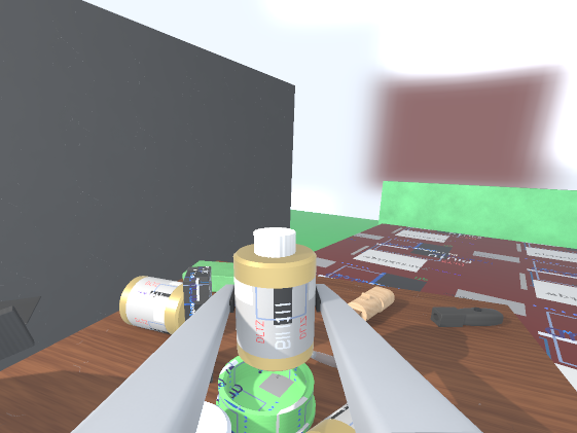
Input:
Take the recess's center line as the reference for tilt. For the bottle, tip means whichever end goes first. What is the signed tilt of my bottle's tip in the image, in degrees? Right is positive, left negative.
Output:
1.6°
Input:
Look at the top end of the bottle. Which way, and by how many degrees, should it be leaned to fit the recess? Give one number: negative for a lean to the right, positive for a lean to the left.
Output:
-1.6°
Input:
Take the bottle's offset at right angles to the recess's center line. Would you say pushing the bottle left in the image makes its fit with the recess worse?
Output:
No
